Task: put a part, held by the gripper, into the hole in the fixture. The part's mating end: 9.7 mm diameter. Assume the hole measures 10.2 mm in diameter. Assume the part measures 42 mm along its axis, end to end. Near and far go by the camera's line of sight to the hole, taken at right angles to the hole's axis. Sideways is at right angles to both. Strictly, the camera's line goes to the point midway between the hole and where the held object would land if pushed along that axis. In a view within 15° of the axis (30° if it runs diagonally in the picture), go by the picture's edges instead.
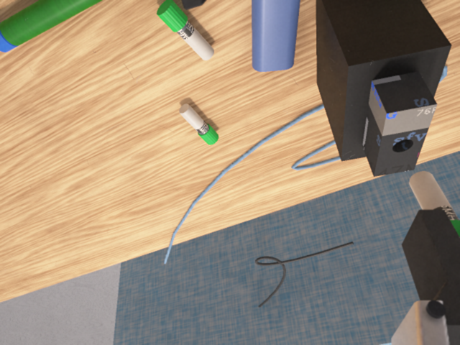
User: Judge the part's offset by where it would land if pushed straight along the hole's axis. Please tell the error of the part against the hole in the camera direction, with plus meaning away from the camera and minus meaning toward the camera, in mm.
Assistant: -18 mm

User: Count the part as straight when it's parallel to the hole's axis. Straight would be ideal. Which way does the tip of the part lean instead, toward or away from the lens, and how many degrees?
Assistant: Away from the lens, 13°

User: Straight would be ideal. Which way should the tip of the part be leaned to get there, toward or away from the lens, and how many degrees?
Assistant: Toward the lens, 13°

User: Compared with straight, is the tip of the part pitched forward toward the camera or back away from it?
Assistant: The tip is pitched back away from the camera.

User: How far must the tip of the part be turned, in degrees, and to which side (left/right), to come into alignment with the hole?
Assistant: 3 degrees, right
